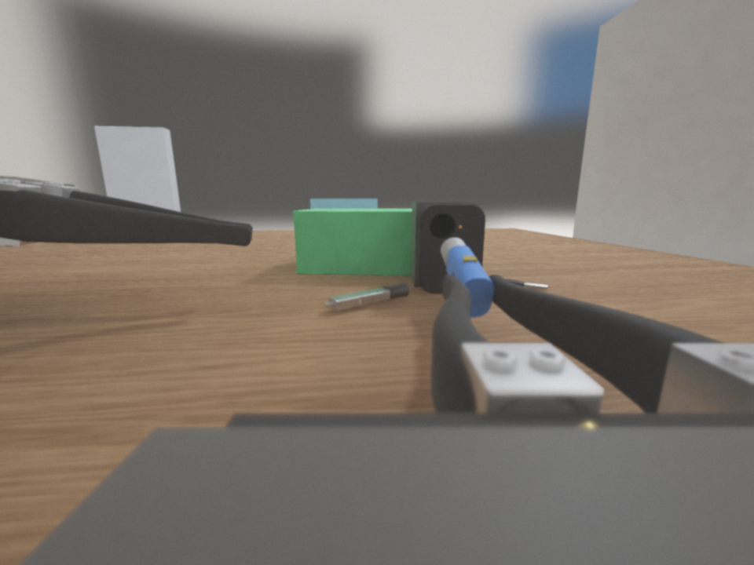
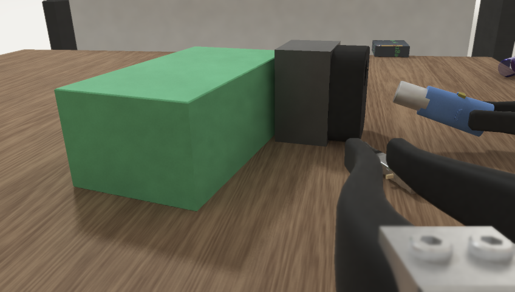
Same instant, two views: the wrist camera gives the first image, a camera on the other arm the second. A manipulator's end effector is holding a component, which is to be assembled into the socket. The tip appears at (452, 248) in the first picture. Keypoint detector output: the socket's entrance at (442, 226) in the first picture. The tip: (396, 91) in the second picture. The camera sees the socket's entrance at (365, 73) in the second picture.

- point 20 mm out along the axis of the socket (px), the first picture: (448, 229)
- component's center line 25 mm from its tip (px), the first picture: (461, 266)
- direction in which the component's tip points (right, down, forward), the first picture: [0.00, -0.48, 0.88]
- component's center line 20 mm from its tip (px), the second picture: (426, 101)
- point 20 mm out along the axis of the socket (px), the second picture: (397, 74)
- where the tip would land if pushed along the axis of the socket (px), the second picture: (364, 89)
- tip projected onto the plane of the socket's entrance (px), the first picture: (446, 244)
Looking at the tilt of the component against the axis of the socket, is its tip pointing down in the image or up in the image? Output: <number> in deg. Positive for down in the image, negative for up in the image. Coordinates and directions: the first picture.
-16
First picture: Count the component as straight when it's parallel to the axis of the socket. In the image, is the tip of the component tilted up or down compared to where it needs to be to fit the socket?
up
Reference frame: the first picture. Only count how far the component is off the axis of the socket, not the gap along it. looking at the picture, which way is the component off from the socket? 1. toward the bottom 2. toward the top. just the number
1
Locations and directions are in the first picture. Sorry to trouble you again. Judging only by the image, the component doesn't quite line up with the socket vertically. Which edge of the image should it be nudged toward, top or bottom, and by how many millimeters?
Top, 11.9 mm
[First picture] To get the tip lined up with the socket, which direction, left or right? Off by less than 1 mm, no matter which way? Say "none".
left
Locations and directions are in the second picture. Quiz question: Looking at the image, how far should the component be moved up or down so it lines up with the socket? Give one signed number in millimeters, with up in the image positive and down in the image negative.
+10.9 mm
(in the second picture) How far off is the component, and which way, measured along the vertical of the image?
10.9 mm toward the bottom
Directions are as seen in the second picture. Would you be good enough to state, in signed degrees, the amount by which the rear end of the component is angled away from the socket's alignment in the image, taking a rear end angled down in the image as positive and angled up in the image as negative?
+15°
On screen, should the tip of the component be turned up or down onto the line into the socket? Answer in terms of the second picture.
down
